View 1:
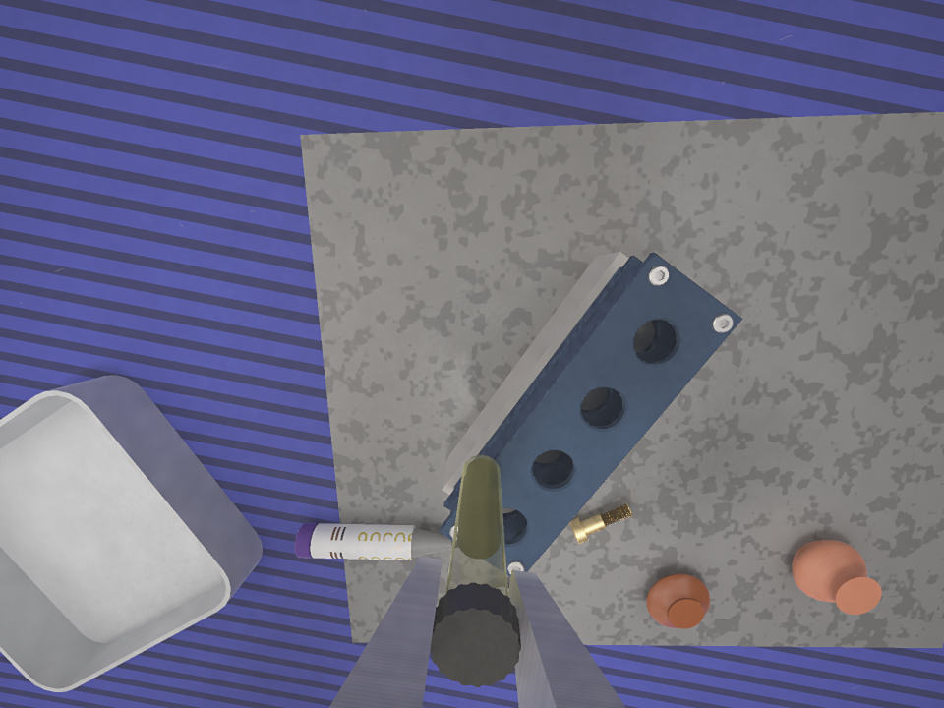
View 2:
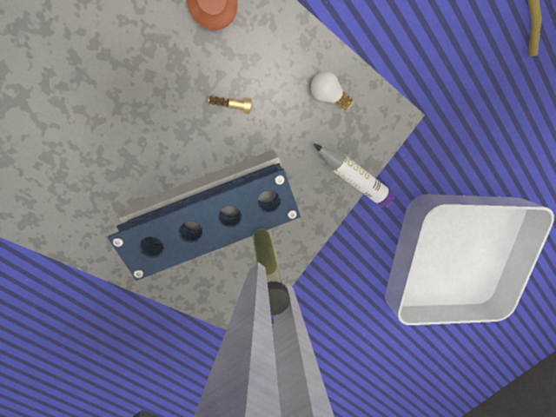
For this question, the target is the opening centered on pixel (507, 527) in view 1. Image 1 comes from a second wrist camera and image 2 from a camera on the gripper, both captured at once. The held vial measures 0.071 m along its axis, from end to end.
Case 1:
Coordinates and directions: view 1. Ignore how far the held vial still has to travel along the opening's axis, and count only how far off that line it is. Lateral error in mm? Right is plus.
-8.8 mm
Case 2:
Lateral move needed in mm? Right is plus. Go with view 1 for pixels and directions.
8.8 mm
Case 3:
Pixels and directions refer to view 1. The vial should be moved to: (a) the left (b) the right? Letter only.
b
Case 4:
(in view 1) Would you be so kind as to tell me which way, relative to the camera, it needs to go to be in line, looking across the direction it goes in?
Away from the camera
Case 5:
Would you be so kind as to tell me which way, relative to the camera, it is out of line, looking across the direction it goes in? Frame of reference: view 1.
Toward the camera
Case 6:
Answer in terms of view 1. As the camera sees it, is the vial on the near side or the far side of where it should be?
the near side
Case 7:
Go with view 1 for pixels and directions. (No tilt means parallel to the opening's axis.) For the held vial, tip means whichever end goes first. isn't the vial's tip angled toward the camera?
no
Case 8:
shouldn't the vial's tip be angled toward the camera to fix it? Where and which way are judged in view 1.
yes
